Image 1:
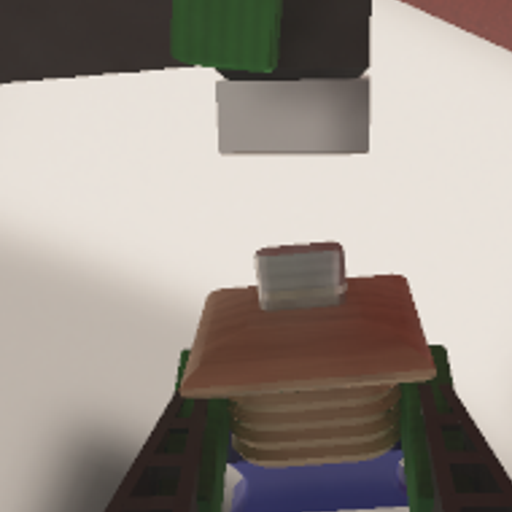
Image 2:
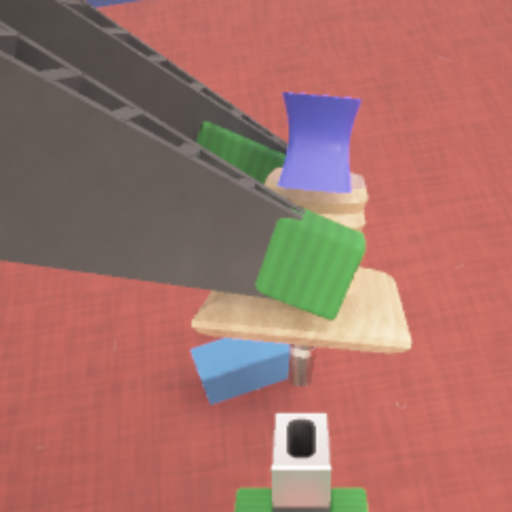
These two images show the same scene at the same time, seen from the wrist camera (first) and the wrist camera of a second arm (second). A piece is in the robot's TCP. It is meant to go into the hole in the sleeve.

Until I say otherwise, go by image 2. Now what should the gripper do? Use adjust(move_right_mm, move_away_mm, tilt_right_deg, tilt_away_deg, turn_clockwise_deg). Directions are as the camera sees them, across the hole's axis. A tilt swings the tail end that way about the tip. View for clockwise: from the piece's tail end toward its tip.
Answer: adjust(0.0, 0.1, -5, -4, -4)
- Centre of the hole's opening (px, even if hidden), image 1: x=296, y=149
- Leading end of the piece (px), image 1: x=298, y=248
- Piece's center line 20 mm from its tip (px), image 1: x=309, y=361
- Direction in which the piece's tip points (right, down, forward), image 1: [-0.10, -0.90, -0.42]
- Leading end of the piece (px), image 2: x=301, y=372
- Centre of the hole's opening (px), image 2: x=301, y=437
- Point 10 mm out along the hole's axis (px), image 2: x=301, y=396
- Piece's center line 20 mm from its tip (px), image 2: x=309, y=270
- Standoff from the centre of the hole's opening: 15.4 mm
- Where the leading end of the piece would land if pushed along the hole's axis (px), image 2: x=301, y=437
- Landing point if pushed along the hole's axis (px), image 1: x=296, y=149
